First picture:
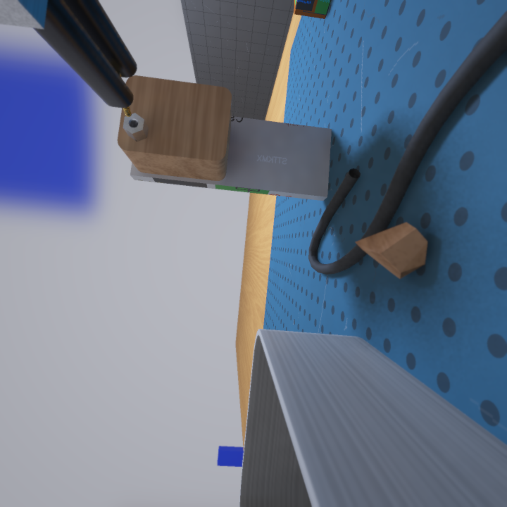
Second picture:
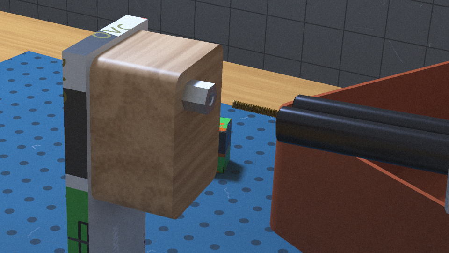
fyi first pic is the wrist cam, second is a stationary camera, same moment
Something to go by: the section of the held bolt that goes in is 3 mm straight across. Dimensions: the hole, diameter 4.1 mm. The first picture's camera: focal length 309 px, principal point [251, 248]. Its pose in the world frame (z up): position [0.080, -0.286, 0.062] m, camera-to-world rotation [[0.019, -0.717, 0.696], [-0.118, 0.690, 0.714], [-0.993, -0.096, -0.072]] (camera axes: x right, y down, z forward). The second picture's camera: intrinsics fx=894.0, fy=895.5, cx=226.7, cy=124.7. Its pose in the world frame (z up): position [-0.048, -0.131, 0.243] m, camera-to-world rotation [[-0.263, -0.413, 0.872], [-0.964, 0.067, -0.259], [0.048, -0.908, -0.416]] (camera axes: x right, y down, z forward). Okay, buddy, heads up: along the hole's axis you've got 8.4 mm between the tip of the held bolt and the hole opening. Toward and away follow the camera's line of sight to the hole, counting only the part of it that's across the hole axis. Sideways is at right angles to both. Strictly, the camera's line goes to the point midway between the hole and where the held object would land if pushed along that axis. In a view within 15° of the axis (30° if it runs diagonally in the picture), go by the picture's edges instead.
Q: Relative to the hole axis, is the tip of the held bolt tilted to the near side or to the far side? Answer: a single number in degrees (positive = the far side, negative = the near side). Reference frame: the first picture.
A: -3

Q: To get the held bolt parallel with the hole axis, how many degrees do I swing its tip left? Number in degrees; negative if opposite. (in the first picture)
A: -7
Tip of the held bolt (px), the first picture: [128, 114]
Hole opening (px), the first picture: [133, 123]
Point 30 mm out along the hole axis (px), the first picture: [112, 86]
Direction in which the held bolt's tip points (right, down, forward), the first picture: [-0.17, 0.22, 0.96]
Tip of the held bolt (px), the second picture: [232, 103]
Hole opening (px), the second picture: [211, 99]
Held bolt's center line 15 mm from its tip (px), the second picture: [273, 113]
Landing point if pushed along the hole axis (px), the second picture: [211, 99]
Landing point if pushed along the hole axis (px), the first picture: [133, 123]
